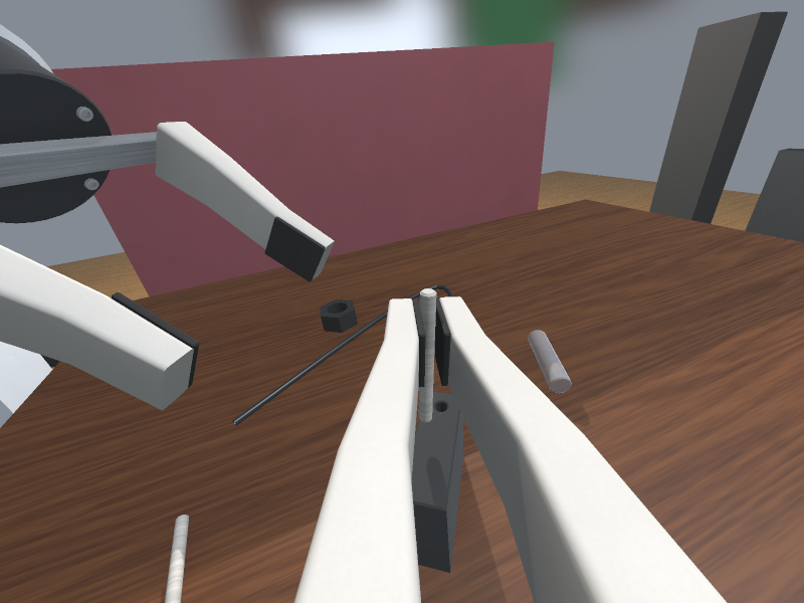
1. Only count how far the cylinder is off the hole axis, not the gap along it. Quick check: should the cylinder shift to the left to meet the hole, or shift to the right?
It should shift to the right.

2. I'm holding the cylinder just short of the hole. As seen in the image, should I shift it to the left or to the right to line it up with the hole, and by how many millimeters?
To the right, 7 mm

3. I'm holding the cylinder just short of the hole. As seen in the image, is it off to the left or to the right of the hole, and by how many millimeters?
To the left, 7 mm

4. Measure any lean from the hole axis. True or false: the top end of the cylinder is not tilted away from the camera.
False

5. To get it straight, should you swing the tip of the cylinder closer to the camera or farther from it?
farther

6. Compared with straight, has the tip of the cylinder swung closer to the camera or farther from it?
closer

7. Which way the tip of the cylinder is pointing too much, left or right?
It points too much to the left.

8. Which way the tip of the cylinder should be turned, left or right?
It should be turned to the right.

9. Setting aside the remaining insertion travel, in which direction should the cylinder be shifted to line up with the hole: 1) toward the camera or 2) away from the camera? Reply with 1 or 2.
2
